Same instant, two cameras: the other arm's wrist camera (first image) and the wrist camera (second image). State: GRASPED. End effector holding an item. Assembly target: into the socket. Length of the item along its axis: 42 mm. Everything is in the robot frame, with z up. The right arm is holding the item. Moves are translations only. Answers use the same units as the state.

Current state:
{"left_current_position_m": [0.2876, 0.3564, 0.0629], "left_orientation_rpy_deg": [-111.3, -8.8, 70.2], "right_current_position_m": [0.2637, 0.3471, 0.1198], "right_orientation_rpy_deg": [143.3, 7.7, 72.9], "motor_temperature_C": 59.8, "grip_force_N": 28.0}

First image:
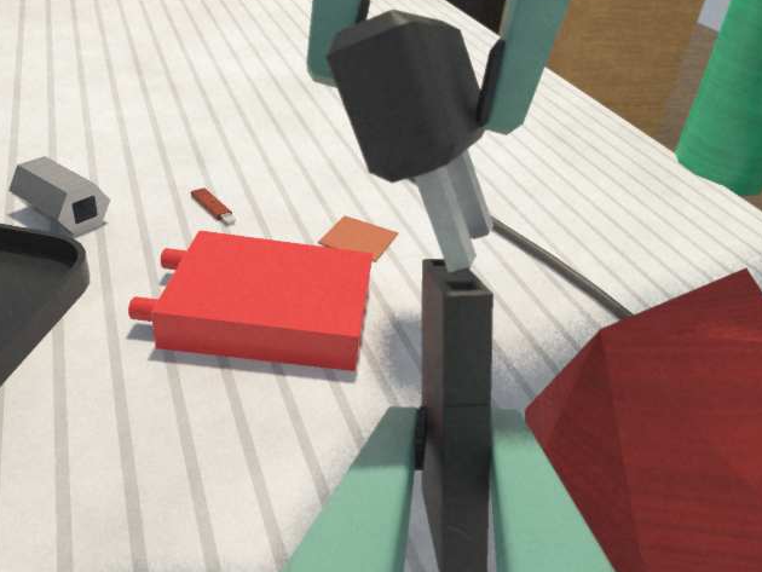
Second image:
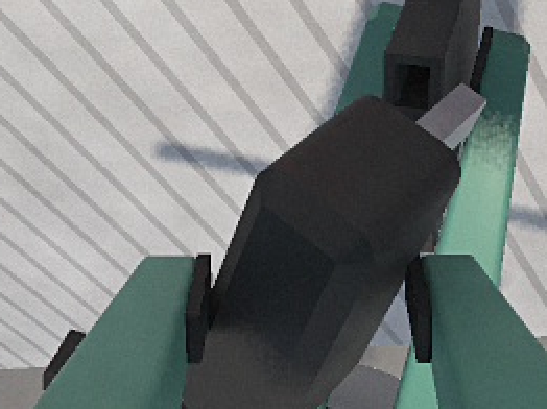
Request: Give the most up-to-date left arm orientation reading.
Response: [-111.3, -8.8, 70.2]

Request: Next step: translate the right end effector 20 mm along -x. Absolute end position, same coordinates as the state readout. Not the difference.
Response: [0.2437, 0.3471, 0.1198]
